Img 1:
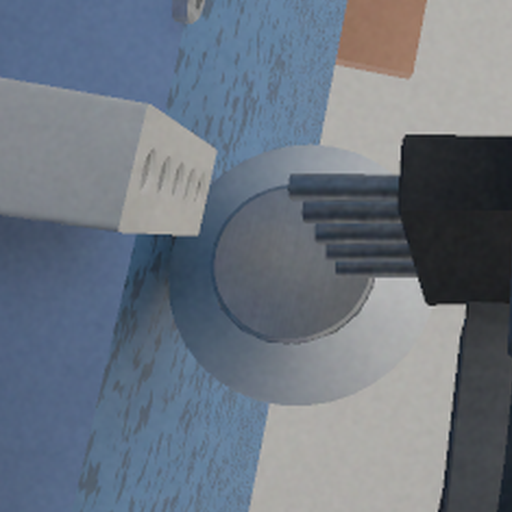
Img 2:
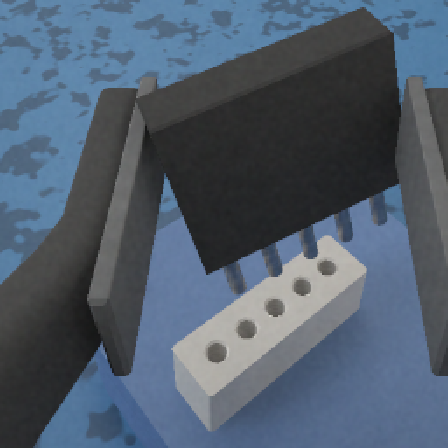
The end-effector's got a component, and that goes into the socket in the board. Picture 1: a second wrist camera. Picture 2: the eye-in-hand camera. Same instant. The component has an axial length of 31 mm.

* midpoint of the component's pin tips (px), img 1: (317, 232)
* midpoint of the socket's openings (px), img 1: (178, 182)
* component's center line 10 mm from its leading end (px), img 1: (433, 232)
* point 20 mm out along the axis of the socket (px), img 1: (425, 221)
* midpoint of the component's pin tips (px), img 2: (311, 252)
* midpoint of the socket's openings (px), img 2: (275, 306)
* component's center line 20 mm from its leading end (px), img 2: (284, 141)
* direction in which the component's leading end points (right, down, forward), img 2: [0.18, 0.79, 0.59]
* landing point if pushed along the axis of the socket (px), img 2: (304, 303)
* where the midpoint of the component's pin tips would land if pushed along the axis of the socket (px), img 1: (180, 211)
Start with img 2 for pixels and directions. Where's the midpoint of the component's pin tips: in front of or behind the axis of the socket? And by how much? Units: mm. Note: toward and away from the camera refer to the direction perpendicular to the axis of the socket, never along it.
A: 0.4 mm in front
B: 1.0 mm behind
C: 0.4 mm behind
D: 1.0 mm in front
B
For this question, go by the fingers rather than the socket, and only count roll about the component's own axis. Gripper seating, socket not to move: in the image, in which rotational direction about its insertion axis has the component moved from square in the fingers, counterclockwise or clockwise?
Counterclockwise
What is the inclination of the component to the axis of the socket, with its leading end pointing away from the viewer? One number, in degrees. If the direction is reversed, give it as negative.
1
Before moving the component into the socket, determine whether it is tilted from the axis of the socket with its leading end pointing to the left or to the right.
right
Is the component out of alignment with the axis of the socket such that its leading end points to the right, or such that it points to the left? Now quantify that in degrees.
13 deg right
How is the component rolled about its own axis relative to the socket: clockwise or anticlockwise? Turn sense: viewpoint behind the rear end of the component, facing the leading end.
clockwise
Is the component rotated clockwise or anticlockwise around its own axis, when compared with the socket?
clockwise
